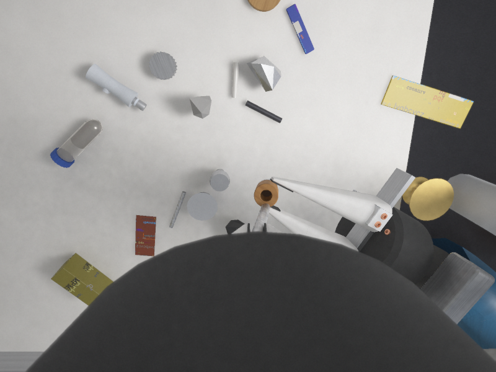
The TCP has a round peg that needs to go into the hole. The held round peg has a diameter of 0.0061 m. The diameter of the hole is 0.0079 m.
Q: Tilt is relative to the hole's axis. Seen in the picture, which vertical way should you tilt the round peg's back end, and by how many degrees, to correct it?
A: Up, 2°
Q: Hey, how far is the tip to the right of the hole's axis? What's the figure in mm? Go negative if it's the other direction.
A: -0.2
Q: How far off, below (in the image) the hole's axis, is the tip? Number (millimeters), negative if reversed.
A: 8.0
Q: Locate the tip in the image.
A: (265, 207)
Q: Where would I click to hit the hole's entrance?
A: (266, 195)
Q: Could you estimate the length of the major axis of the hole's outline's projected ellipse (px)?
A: 12
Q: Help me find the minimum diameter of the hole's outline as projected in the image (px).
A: 11
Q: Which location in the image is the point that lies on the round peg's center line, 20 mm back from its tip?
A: (262, 216)
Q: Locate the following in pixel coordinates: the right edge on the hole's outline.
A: (271, 195)
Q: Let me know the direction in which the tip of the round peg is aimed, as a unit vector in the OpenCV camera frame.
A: [0.14, -0.19, 0.97]
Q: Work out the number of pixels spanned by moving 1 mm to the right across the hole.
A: 1.5
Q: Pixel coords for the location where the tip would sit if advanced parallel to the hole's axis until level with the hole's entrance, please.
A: (265, 207)
